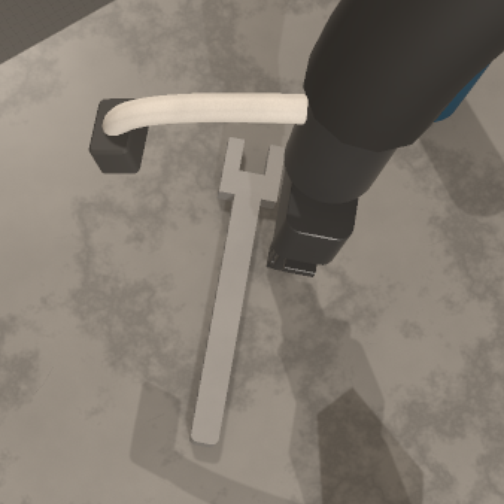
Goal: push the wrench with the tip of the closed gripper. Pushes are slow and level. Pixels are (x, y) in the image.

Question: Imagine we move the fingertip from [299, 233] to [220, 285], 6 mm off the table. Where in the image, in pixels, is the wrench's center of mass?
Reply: [232, 276]

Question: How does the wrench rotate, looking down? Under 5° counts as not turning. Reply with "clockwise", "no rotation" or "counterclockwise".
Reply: no rotation
